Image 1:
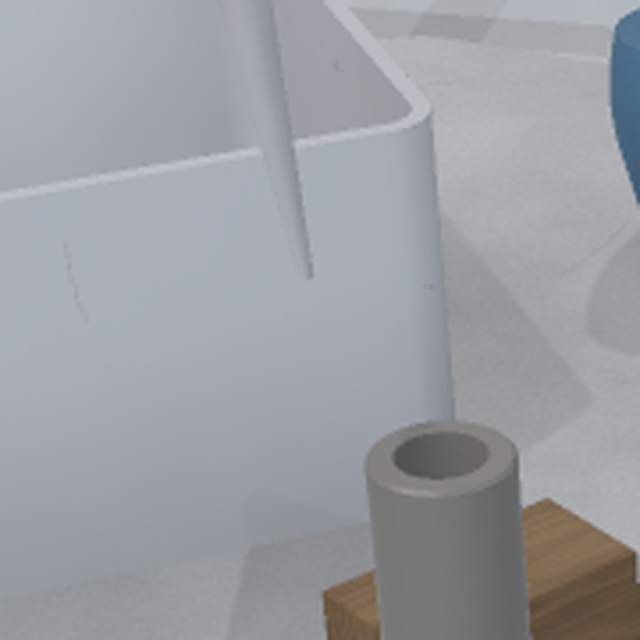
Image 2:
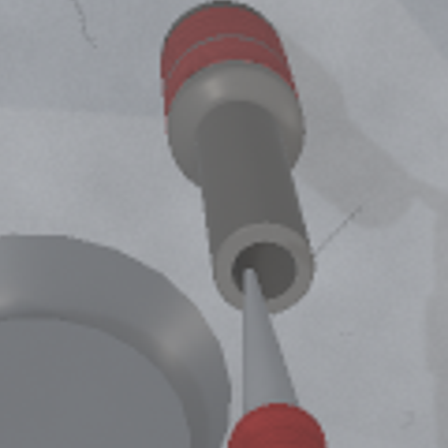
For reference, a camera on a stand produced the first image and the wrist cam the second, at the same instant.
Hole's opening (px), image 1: [441, 455]
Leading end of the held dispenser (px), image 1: [306, 277]
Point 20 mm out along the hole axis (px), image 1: [425, 265]
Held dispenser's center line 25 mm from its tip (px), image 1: [249, 22]
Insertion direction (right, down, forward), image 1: [0.00, 0.79, 0.62]
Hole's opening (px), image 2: [264, 271]
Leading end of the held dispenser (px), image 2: [249, 273]
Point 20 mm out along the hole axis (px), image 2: [278, 340]
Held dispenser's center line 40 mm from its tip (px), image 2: [271, 414]
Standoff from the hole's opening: 21 mm
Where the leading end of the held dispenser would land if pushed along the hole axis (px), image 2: [236, 204]
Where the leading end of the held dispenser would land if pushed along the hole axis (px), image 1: [327, 475]

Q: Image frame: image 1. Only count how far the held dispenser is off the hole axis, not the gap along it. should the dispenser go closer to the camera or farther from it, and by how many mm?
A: farther from the camera, 2 mm

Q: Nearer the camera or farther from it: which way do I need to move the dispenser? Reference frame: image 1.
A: Farther from it.

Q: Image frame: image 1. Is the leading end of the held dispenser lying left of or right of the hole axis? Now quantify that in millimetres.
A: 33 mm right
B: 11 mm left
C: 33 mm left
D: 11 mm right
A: B

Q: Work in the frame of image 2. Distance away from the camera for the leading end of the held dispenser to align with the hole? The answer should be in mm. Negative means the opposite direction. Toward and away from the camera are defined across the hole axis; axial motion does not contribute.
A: 11
